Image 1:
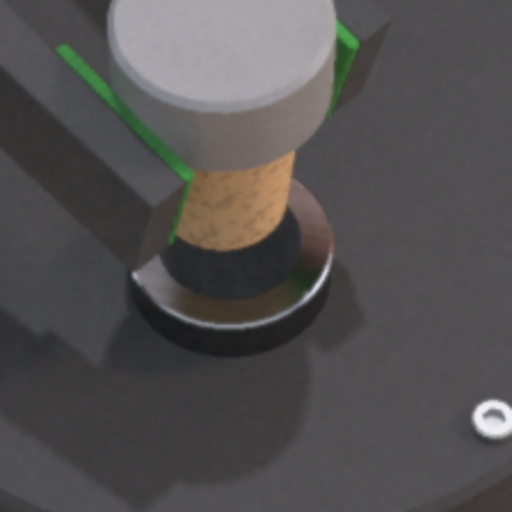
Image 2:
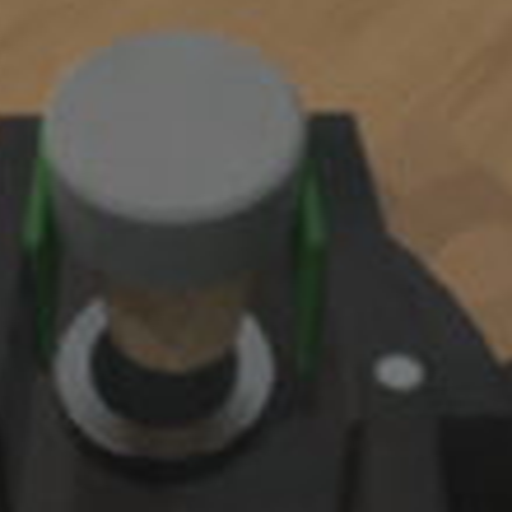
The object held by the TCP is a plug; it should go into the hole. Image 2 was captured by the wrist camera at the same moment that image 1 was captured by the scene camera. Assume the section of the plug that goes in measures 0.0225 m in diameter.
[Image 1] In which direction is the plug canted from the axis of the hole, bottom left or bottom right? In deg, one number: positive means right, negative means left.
0
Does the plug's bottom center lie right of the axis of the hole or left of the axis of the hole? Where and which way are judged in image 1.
Left
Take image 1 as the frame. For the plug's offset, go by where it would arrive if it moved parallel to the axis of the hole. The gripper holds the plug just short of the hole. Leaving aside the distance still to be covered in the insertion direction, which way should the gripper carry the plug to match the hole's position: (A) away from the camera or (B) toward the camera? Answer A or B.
A
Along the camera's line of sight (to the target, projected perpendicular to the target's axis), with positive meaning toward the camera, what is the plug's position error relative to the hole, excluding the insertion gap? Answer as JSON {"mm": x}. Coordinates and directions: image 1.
{"mm": 1.2}
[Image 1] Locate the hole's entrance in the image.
(229, 240)
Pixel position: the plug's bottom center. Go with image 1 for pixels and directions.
(222, 197)
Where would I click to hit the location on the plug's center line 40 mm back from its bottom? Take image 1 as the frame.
(221, 24)
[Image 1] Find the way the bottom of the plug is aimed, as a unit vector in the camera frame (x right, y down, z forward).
[0.04, 0.54, 0.84]
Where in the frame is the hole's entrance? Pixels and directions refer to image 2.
(163, 364)
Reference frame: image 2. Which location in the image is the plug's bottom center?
(174, 314)
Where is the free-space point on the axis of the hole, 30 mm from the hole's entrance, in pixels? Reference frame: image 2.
(162, 241)
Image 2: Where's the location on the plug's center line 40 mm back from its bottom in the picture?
(174, 122)
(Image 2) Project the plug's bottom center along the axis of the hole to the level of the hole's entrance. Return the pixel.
(174, 363)
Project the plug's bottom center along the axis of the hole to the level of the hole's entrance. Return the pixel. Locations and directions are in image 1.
(222, 247)
